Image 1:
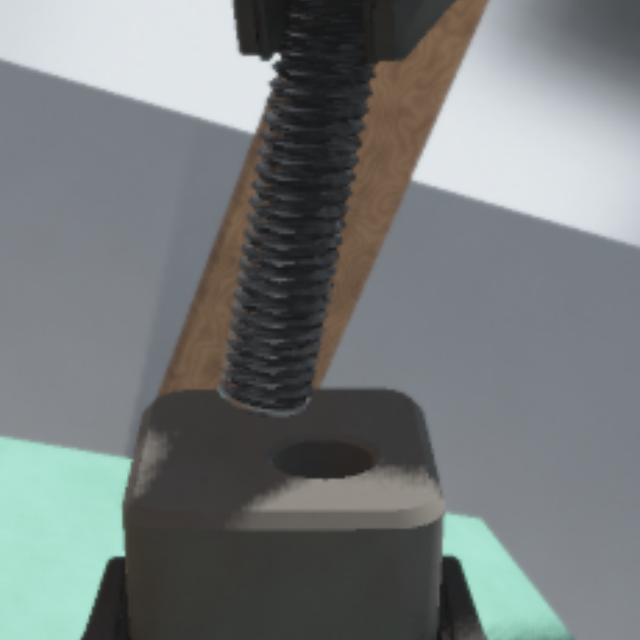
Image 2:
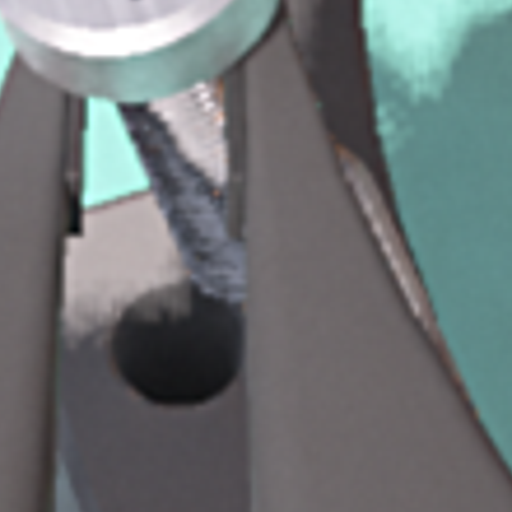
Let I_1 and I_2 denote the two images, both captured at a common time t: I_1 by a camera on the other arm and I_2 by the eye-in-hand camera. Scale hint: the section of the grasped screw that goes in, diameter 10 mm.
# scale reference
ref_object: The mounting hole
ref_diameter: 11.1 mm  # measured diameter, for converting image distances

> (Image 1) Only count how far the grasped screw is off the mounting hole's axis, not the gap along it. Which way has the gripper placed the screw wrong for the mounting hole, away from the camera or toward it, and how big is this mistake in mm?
Toward the camera, 3 mm.
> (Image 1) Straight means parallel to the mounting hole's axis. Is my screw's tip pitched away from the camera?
Yes.
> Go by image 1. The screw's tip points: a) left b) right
a
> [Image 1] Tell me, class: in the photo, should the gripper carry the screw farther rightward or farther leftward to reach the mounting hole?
It should carry it farther rightward.
